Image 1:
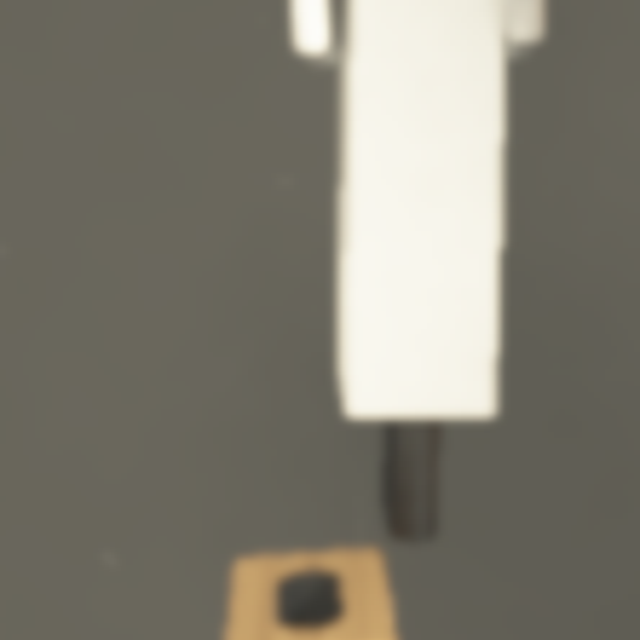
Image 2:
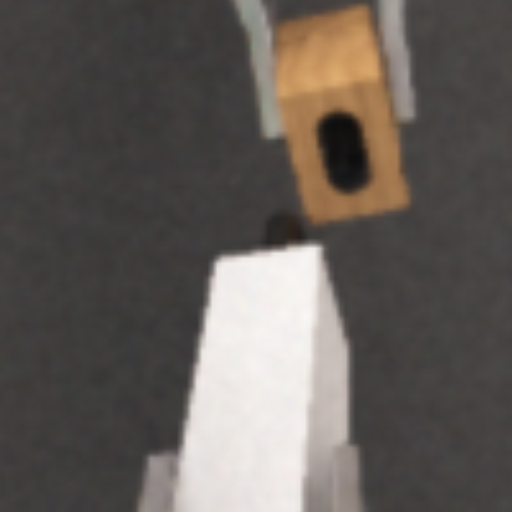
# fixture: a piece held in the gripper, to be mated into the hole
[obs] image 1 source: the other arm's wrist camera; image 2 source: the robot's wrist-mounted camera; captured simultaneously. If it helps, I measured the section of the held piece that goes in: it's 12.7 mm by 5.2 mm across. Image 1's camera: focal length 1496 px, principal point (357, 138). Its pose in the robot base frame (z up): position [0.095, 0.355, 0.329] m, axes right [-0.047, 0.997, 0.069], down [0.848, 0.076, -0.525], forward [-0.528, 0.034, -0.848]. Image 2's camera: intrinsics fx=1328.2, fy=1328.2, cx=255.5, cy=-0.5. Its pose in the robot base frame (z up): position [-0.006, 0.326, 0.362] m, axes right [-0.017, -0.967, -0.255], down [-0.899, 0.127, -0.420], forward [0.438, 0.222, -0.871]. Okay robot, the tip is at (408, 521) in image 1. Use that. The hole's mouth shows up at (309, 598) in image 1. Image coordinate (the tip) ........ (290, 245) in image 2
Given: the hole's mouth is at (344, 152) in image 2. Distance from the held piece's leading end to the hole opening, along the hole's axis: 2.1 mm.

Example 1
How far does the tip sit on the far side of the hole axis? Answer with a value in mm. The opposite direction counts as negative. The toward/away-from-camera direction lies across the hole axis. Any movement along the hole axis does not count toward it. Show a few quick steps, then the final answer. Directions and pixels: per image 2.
Image 2: tip at (290, 245), hole at (344, 152)
Image 1: tip at (408, 521), hole at (309, 598)
Let g be the gap along the axis, d the offset away from image 2's camera, and s the offset to the right in image 2
s ≈ -8.6 mm
In image 2 it looks 12.6 mm out along the axis: 0.52 g + 0.85 d + 0.04 s = 12.6
In image 1 it looks 6.9 mm out along the axis: 0.91 g + 0.4 d + 0.07 s = 6.9
Solving: g = 2.1 mm, d = 13.9 mm
Answer: 13.9

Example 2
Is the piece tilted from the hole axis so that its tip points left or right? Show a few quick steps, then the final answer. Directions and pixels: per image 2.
Tip at (290, 245)
30 mm back along its center line: (276, 387)
If it were straight, that would be at (294, 384)
The difference has a component of 18.6 px left
At about 7.94 px/mm, that's 18.6 / 7.94 = 2.3 mm
Its tail end leans asin(2.3 / 30) = 4° that way, so its tip points right
Answer: Right

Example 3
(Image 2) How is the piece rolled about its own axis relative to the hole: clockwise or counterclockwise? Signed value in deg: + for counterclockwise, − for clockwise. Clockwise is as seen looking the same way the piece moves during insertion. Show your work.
Across its tip, its midline runs from (273, 248) to (307, 243)
Matched to the hole, that would run from (273, 247) to (307, 243)
So it's rolled about 1° counterclockwise
Answer: 1

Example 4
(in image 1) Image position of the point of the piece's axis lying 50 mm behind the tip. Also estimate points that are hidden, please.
(418, 41)

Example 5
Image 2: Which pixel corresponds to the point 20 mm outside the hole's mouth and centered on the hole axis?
(352, 233)

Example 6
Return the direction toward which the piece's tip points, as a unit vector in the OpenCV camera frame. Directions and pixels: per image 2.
[0.08, -0.43, 0.90]

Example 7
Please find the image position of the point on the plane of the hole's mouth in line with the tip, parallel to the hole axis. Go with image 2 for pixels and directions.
(290, 237)

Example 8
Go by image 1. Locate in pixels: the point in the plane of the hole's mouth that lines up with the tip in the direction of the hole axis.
(409, 540)

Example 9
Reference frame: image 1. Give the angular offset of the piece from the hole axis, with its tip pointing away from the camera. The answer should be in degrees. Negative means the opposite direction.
0

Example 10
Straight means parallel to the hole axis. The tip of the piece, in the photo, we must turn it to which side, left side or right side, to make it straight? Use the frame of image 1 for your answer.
right

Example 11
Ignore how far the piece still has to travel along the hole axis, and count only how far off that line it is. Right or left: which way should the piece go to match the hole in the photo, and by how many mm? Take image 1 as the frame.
Left, 10.4 mm
